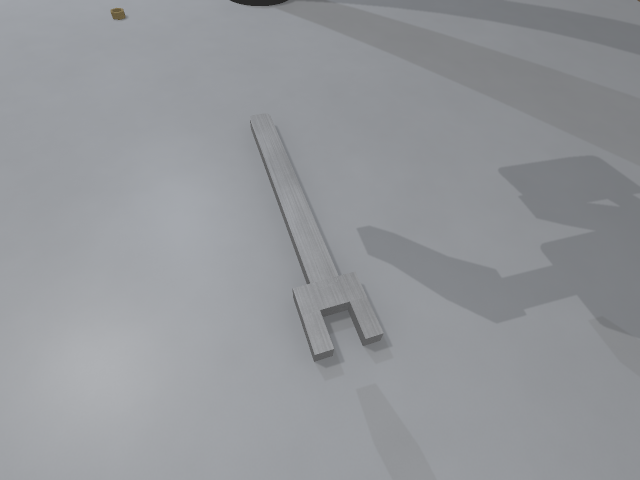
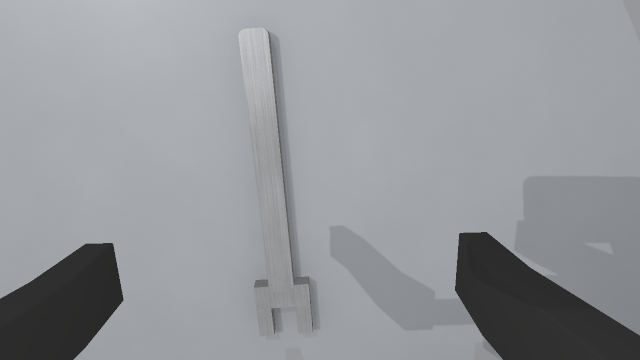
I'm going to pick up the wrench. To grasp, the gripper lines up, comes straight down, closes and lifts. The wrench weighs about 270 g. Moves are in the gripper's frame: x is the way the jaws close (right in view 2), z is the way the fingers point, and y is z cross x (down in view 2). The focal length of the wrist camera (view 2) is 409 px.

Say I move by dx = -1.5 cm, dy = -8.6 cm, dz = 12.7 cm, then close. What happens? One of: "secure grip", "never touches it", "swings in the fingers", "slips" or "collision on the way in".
never touches it

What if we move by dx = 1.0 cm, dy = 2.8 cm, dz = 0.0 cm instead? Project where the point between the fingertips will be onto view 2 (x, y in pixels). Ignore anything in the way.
(324, 346)

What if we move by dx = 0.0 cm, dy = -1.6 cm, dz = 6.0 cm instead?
(295, 165)

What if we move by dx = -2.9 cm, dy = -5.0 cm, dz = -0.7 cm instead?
(156, 99)

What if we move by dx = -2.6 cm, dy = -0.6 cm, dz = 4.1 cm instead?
(225, 204)

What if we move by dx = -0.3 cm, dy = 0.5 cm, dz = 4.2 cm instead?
(288, 226)

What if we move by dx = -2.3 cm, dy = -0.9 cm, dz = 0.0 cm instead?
(208, 240)
